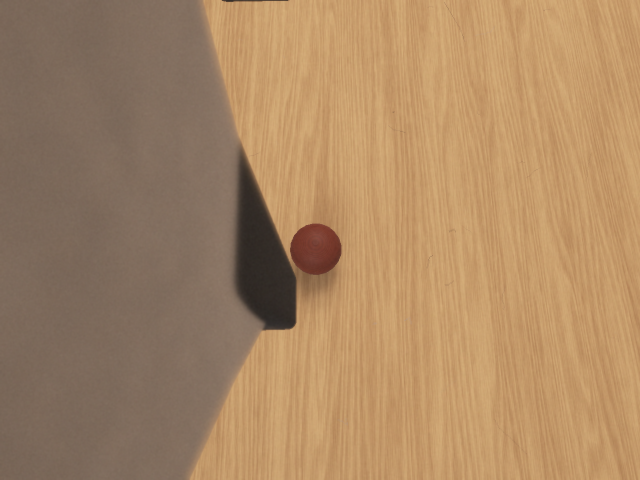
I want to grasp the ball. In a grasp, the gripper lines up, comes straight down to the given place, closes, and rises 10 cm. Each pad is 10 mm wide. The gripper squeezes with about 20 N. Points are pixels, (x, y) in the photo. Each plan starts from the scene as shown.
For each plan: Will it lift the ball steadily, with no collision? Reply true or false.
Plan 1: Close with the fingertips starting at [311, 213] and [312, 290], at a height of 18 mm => true
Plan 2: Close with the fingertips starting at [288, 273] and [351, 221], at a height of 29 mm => false
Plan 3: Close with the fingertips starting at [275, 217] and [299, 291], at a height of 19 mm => false
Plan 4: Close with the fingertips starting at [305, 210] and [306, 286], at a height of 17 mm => true
